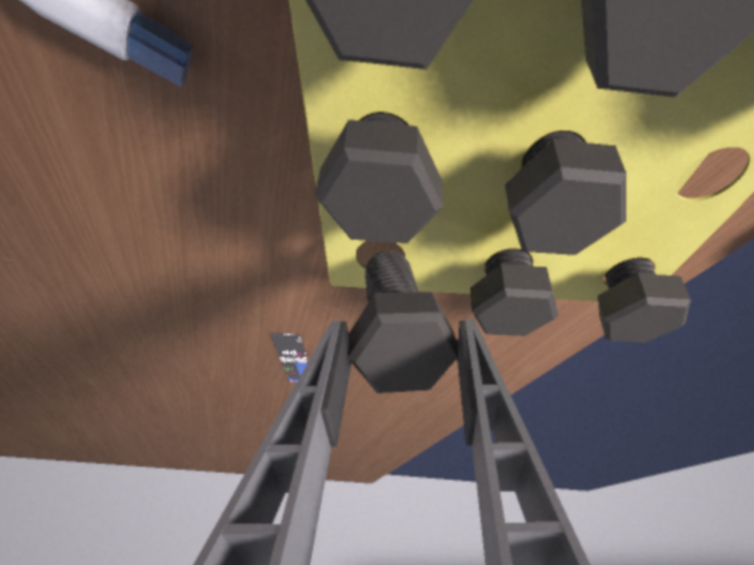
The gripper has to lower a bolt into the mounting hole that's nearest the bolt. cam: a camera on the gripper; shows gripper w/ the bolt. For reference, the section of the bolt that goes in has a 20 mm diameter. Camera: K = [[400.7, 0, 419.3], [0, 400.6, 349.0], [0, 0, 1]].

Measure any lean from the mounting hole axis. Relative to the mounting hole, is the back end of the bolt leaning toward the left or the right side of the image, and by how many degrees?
Toward the right side, 7 degrees

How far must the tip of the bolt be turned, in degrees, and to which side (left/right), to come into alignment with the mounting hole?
7 degrees, right

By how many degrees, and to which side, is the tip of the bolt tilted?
7° to the left

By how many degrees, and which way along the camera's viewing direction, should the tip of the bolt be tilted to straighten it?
23° toward the camera

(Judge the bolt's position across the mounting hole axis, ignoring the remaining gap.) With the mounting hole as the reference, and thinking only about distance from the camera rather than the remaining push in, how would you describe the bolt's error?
Further from the camera than the target

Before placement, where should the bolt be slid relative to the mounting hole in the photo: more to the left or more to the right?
It should be slid more to the left.

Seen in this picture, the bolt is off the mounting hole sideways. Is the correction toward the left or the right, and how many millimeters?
Toward the left, 3 mm
